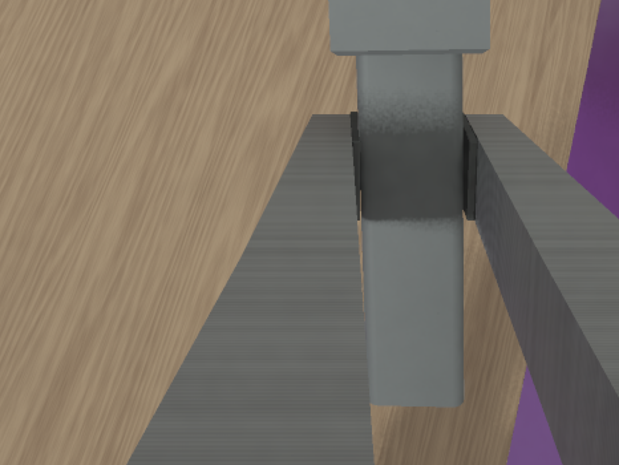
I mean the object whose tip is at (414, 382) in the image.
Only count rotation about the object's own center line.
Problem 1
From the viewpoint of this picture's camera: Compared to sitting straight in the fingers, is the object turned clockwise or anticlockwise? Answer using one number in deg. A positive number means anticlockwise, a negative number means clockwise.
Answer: -4
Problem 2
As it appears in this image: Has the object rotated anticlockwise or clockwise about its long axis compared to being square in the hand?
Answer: clockwise
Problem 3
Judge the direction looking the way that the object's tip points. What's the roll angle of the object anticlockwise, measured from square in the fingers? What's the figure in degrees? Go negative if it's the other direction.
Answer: -4
